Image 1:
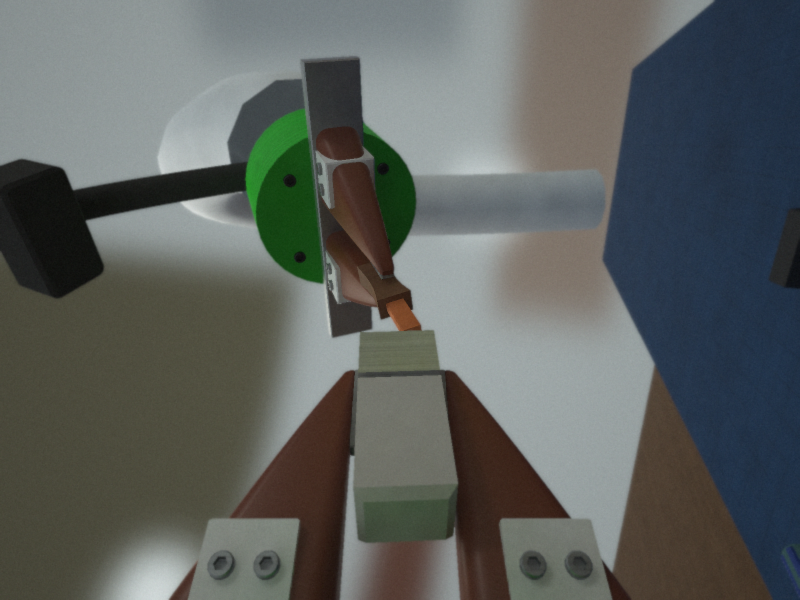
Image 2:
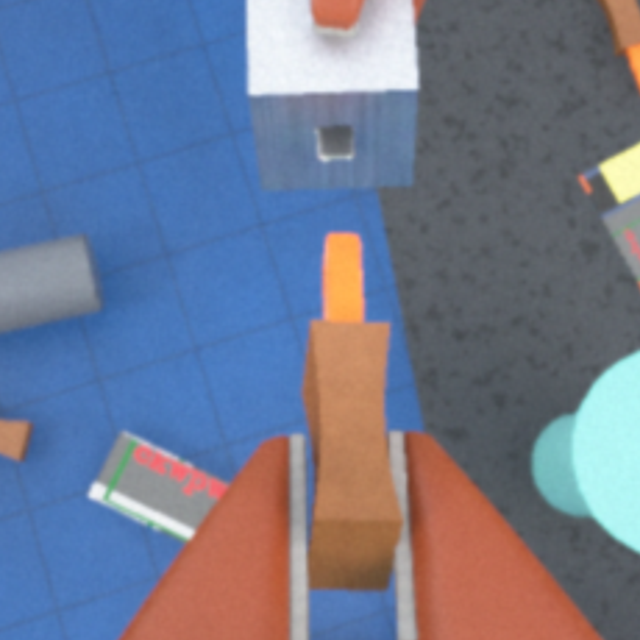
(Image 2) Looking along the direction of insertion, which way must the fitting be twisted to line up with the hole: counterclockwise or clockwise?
counterclockwise

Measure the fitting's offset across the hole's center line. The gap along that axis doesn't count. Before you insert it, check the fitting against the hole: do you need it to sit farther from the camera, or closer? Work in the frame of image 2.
Closer

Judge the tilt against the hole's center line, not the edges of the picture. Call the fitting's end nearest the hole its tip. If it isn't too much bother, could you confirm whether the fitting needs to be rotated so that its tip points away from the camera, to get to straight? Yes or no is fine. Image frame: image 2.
No

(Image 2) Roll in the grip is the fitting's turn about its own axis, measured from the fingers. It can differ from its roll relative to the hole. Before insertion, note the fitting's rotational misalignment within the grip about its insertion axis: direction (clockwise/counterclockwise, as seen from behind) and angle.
Clockwise, 7.0°

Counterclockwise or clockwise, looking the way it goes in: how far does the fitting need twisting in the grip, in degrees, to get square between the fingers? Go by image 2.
counterclockwise, 7.0 degrees
